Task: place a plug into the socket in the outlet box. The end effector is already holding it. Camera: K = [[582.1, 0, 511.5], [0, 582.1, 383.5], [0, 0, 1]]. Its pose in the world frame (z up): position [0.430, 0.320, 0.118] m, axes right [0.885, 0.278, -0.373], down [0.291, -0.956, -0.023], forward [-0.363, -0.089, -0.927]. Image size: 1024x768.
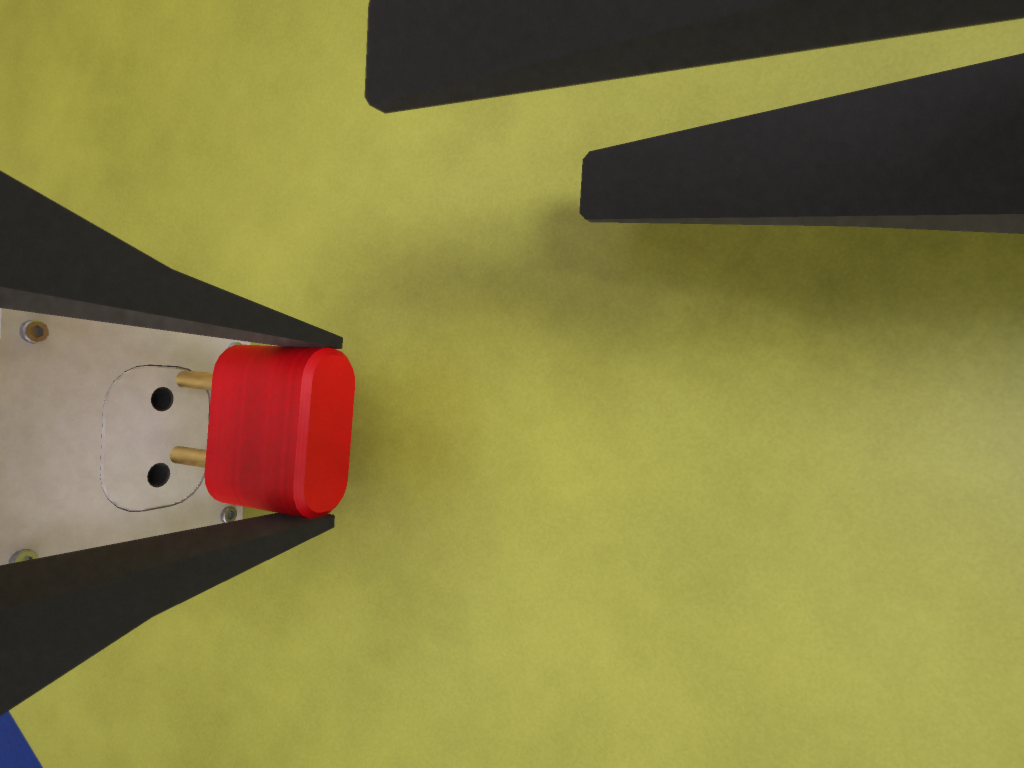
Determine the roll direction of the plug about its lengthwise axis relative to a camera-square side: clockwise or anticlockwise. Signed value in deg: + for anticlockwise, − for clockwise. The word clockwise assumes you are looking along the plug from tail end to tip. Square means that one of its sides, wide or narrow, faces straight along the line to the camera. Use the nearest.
6
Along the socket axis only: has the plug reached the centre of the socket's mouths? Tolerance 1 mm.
No
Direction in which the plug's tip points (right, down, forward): [-0.92, -0.06, 0.38]
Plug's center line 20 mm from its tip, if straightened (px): (239, 421)
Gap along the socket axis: 3 mm
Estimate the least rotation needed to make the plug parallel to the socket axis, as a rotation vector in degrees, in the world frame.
[0, 0, 1]
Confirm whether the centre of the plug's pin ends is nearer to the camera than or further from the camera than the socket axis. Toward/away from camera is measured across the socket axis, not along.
Further
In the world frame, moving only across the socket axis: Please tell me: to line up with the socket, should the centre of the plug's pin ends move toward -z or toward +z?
+z
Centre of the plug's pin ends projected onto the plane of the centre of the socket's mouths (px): (169, 416)
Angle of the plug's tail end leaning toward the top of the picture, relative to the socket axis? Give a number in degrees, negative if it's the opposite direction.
-1
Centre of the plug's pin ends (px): (179, 416)
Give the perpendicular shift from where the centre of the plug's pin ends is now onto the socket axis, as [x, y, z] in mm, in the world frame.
[1.3, -5.0, 2.2]
